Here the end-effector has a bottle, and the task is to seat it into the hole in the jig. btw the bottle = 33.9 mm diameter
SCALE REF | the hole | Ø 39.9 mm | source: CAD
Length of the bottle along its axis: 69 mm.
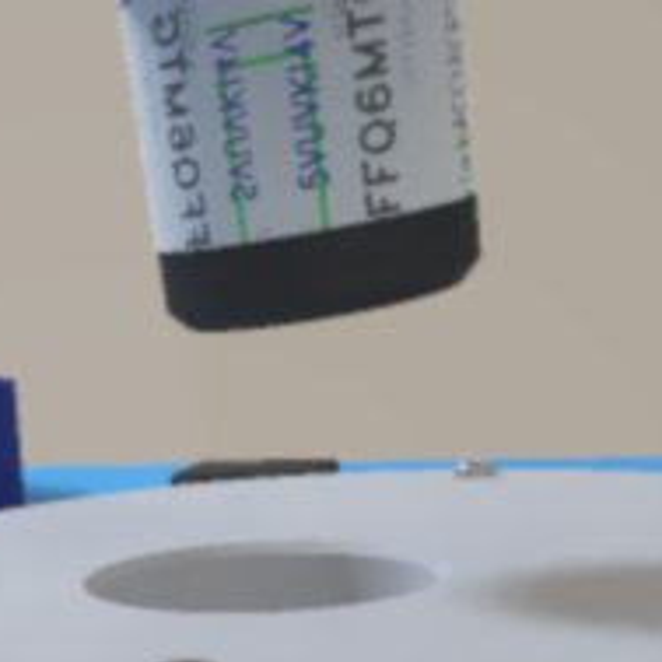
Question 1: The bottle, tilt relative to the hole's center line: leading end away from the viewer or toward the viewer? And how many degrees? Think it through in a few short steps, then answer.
If it were straight, the bottle would be seen about 88° from end-on
It's seen about 84° from end-on
Its rear end leans 88 - 84 = 4° toward the viewer, so its leading end points away from the viewer
=> away, 4°
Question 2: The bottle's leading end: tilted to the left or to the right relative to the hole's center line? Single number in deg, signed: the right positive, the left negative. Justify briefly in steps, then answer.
Leading end at (323, 303)
20 mm back along its center line: (300, 101)
If it were straight, that would be at (321, 99)
The difference has a component of 21.2 px to the left
At about 9.74 px/mm, that's 21.2 / 9.74 = 2.2 mm
Its rear end leans asin(2.2 / 20) = 6° that way, so its leading end points to the right
=> +6
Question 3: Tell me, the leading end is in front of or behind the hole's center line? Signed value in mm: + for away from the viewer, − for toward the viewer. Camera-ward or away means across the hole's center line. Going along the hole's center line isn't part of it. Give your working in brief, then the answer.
Leading end at (323, 303), hole at (264, 572)
Gap along the axis ≈ 29.2 mm
Pushed straight in, it lands at (326, 570)
Its miss has a component of 0.1 px toward the viewer
Scale that way ≈ 1.67 px/mm
Offset = 0.1 / 1.67 = 0.1 mm
=> -0.1
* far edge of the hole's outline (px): (267, 542)
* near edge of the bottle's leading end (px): (327, 319)
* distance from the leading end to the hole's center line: 7.1 mm
